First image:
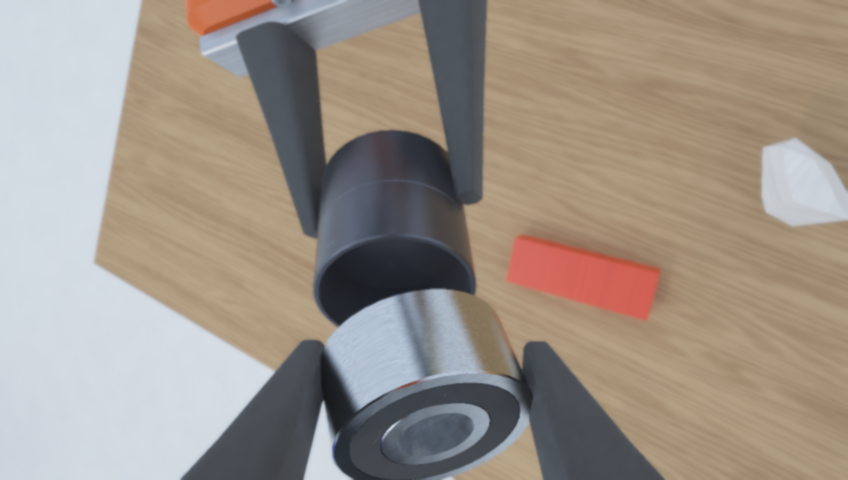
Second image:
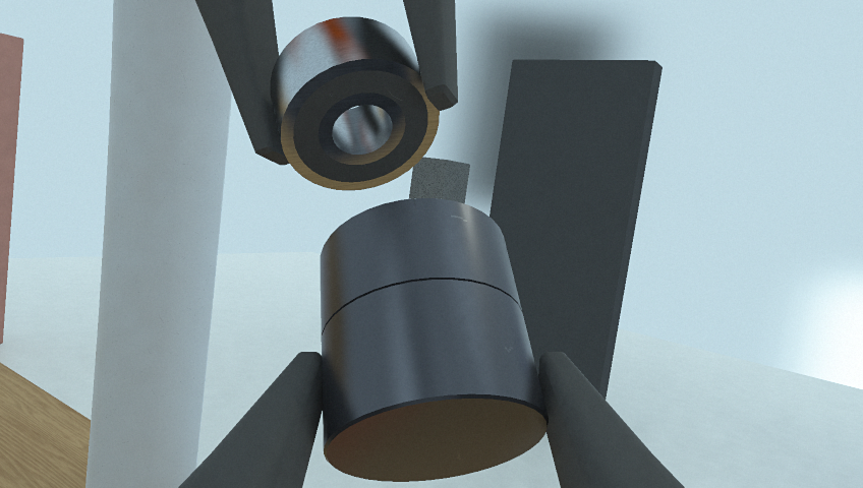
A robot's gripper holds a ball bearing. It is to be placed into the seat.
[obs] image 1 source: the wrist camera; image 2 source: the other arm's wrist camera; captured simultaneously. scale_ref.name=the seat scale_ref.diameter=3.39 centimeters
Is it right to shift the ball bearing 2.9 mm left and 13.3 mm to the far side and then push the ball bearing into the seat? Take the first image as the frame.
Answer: No. Tilt the ball bearing's rear end 10° left, pivoting on its leading end. Then make that move, and push it straight in.
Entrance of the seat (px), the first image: (395, 293)
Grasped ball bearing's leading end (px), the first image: (413, 353)
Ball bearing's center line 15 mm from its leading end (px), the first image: (434, 428)
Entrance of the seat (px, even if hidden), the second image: (413, 258)
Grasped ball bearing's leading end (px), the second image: (362, 130)
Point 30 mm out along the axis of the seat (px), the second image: (399, 152)
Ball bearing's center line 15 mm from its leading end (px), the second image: (347, 89)
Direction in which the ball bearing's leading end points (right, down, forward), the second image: [0.29, 0.72, -0.62]
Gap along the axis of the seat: 25.6 mm
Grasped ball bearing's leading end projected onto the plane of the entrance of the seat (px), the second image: (370, 226)
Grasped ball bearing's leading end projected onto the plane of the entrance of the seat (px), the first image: (406, 251)
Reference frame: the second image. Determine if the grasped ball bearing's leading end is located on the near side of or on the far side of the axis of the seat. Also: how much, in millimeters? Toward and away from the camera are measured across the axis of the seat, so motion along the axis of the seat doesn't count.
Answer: Near side, 11.4 mm
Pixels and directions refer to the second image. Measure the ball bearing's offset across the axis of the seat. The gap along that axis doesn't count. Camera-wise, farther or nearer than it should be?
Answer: Nearer
